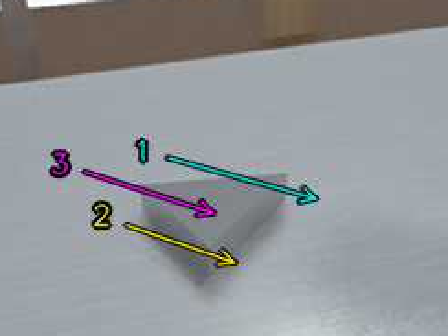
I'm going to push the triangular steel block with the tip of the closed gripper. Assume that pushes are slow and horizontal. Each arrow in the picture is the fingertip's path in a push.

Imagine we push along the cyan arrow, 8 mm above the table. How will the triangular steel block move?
It slides, and turns clockwise by about 25° (seen from above).
